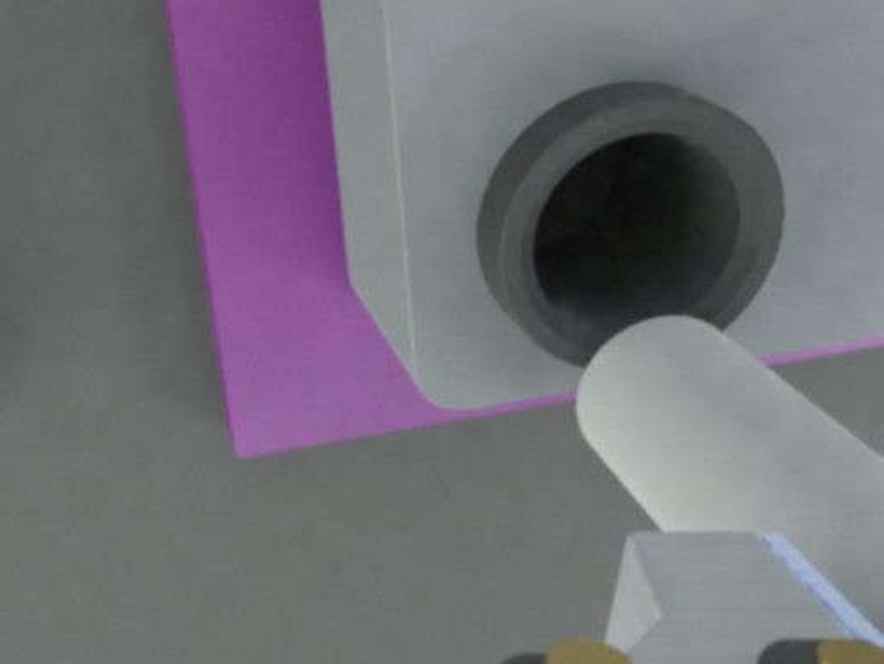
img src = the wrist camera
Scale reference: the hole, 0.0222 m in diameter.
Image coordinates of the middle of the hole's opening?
(642, 241)
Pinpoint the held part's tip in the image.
(658, 393)
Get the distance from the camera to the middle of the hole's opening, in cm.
16.6 cm
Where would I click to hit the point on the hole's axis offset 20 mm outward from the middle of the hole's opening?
(722, 297)
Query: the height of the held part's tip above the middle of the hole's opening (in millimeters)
1.6
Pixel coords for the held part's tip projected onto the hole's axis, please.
(647, 245)
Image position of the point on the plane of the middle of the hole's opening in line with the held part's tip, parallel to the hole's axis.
(653, 387)
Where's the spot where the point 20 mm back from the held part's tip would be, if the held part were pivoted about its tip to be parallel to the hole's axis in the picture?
(737, 467)
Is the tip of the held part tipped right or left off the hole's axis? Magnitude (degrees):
0.7 degrees right
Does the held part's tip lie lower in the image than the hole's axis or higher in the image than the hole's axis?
Lower
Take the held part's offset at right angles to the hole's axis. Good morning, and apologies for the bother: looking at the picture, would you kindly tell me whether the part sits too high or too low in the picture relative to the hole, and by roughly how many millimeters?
Too low, by 16.9 mm
